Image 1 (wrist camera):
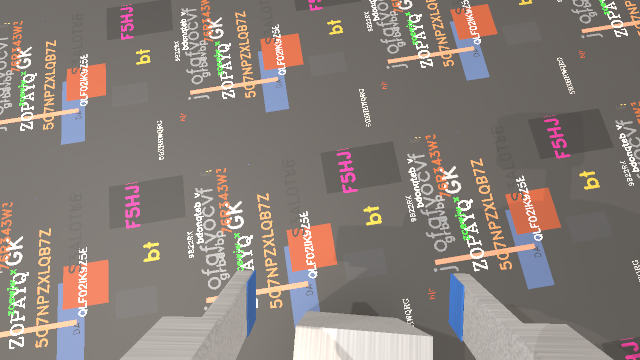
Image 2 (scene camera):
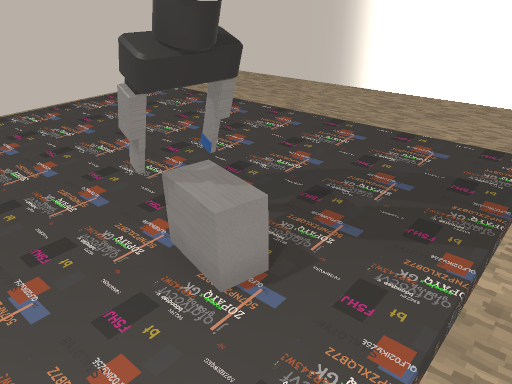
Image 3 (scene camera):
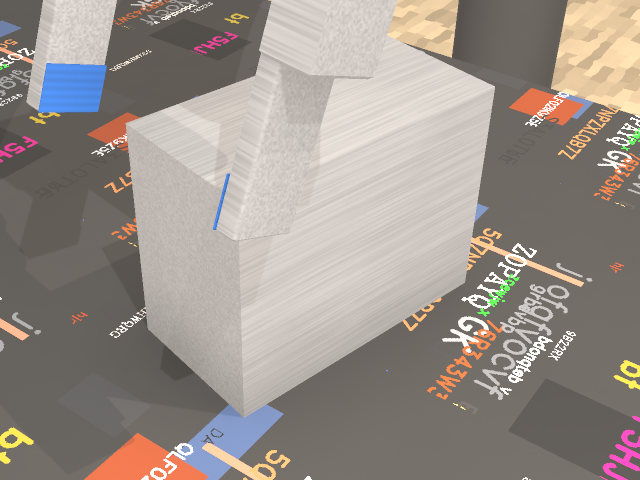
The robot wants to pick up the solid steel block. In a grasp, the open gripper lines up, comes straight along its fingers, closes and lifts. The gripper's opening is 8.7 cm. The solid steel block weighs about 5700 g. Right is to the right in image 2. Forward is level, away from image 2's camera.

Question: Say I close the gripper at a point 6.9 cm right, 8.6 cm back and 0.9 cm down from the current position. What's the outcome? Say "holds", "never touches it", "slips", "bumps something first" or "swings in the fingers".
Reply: slips
